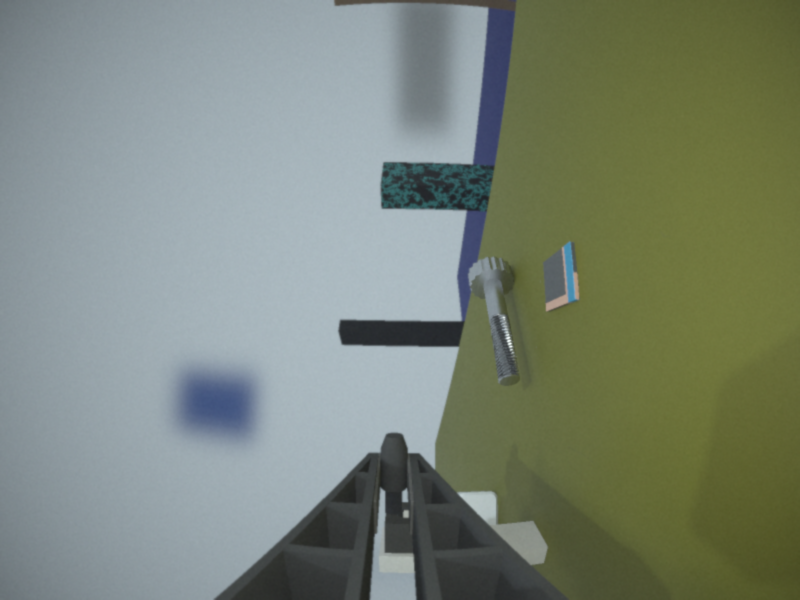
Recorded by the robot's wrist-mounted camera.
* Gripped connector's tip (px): (393, 510)
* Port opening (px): (406, 512)
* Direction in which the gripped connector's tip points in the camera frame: [-0.01, 1.00, -0.03]
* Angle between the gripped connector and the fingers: 92°
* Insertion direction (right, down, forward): [-0.01, 1.00, 0.00]
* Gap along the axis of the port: 4.4 mm
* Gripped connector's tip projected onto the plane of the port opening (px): (393, 518)
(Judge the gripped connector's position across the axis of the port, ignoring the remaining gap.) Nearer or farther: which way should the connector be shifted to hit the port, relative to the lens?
Farther
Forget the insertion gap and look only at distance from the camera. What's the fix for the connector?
Move it away from the camera.
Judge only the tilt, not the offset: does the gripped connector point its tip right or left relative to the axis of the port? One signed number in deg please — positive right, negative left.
0
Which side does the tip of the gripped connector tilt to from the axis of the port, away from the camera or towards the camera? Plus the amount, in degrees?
2° towards
